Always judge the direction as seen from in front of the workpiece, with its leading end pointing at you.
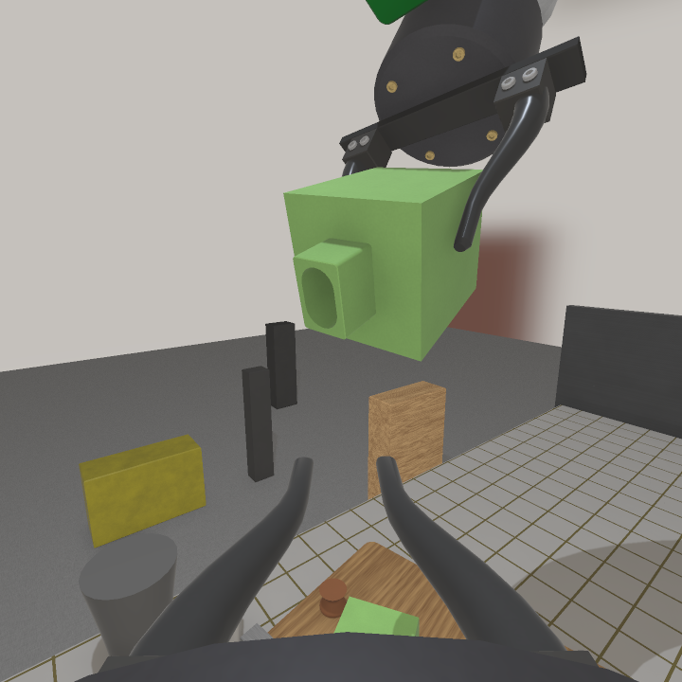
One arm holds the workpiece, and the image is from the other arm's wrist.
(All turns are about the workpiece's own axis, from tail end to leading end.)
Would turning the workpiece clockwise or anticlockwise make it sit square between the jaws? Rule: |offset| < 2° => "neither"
Anticlockwise

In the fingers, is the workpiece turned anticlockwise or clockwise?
Clockwise
